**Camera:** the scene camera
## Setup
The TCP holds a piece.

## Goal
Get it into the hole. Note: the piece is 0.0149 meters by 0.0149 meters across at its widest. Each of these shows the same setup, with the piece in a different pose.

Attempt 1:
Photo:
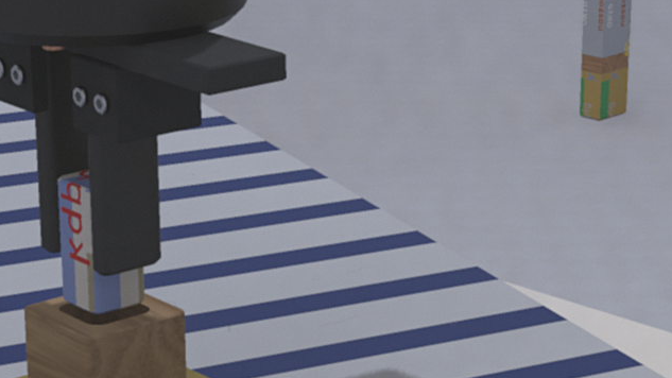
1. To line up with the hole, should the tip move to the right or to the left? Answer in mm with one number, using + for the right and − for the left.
0

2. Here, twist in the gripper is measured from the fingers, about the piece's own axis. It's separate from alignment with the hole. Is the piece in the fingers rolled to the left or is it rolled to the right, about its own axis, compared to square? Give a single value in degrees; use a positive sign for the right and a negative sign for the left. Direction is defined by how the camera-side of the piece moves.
0

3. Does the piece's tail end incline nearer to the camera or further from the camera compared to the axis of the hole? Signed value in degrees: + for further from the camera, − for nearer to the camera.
0
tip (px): (104, 300)
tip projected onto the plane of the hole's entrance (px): (104, 308)
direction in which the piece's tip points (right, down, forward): [-0.01, 0.94, 0.33]

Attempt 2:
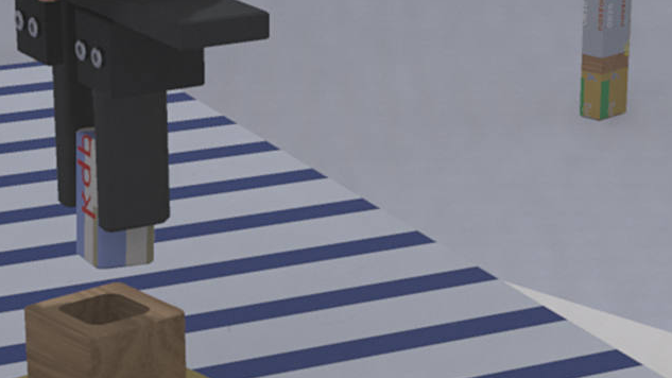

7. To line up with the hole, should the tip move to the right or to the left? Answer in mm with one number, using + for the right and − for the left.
-3

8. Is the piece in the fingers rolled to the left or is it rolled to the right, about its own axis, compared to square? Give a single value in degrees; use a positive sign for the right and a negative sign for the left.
-3

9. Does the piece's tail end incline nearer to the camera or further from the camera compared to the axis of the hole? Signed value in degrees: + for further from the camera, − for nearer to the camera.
+1
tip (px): (115, 258)
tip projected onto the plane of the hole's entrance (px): (116, 305)
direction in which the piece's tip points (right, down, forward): [-0.05, 0.95, 0.30]

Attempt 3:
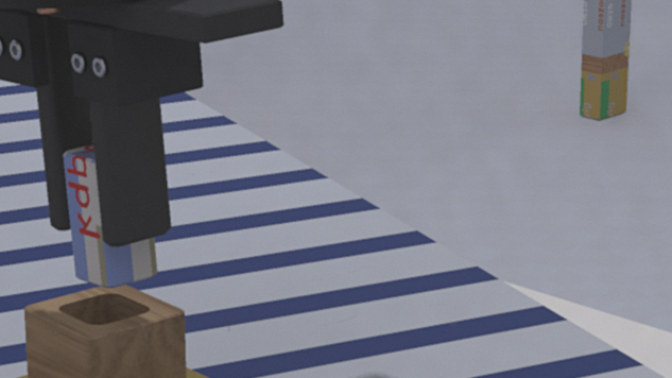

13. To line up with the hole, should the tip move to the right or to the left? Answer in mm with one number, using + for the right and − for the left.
-3

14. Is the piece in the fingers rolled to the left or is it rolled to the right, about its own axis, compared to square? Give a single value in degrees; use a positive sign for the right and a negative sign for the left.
0

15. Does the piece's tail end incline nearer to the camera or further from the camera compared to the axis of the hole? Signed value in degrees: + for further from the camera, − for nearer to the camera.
+3
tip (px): (116, 276)
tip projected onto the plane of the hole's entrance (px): (118, 315)
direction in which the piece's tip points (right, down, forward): [0.05, 0.95, 0.29]
